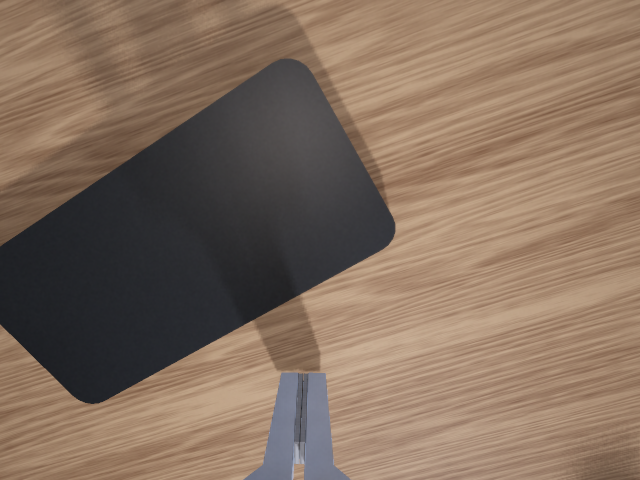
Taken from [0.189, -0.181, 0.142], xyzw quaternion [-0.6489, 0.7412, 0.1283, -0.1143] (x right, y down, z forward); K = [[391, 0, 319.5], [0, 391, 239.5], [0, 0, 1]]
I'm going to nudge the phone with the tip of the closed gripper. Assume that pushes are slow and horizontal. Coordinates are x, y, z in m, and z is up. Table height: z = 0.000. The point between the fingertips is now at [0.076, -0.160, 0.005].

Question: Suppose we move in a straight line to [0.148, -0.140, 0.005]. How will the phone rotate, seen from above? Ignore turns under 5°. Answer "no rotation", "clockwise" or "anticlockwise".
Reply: anticlockwise

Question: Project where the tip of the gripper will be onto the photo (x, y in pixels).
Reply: [222, 231]

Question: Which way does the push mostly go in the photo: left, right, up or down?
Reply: up

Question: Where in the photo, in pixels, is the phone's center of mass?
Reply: [179, 253]
